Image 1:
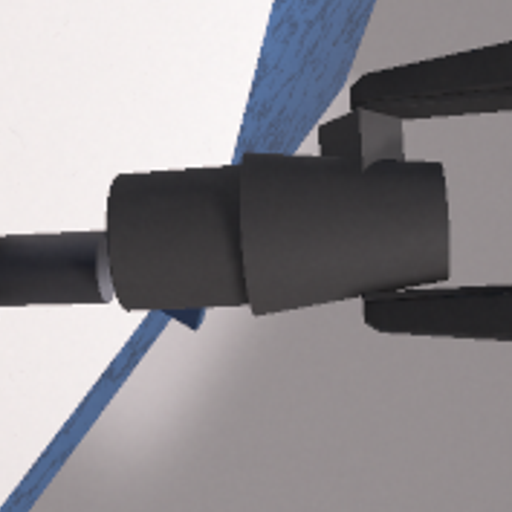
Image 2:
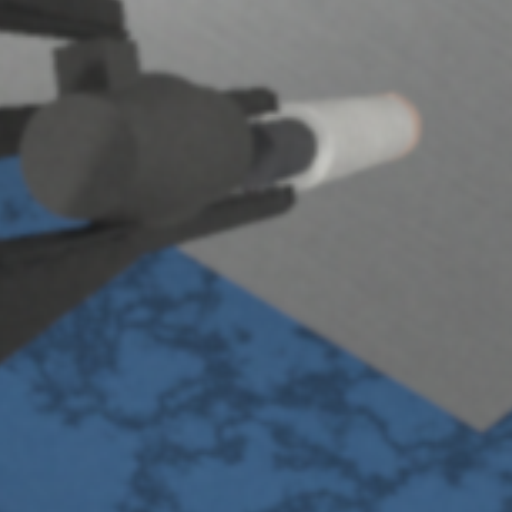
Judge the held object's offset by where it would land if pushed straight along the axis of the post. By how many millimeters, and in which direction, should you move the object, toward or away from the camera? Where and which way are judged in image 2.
6.1 mm toward the camera

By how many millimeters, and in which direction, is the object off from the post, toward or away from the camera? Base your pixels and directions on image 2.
6.1 mm away from the camera

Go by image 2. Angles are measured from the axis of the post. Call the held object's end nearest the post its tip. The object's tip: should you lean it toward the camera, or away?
toward

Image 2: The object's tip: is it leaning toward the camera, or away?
away

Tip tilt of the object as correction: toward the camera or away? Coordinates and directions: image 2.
As correction, the tip should be tilted 2° toward the camera.

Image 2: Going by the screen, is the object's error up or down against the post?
The error is up on the screen.
